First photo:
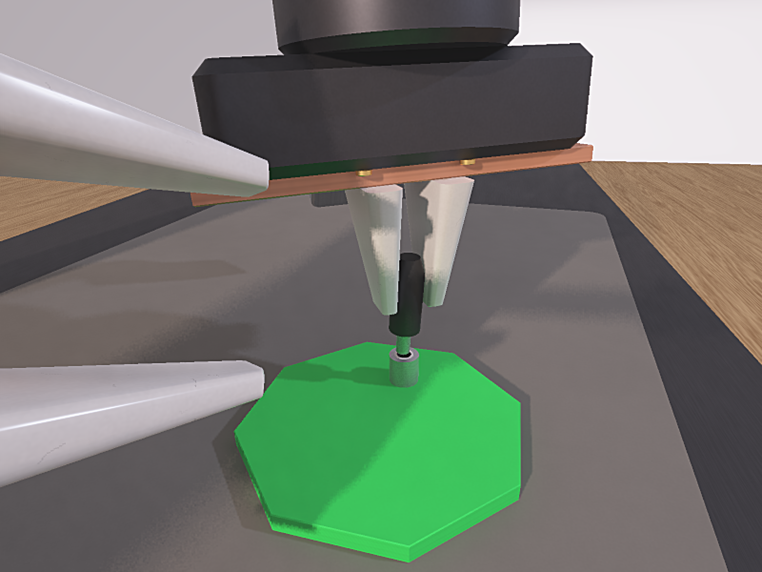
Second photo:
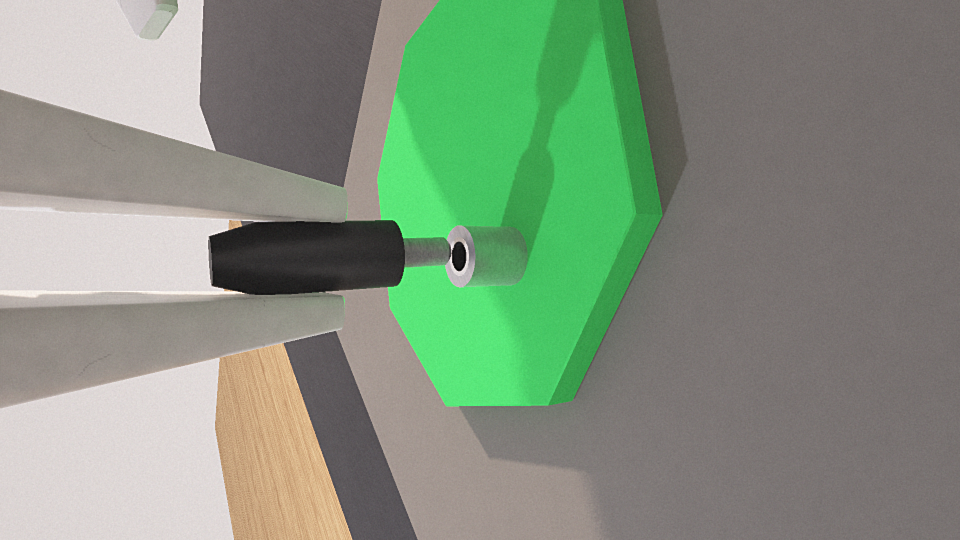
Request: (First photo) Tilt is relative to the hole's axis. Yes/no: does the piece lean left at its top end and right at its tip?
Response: no
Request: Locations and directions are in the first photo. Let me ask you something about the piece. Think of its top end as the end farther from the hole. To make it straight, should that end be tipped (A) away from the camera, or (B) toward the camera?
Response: A
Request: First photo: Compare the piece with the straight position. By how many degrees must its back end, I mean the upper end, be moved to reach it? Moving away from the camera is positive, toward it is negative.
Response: +2°
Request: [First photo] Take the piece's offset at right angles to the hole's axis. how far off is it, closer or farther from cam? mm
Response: closer, 1.5 mm
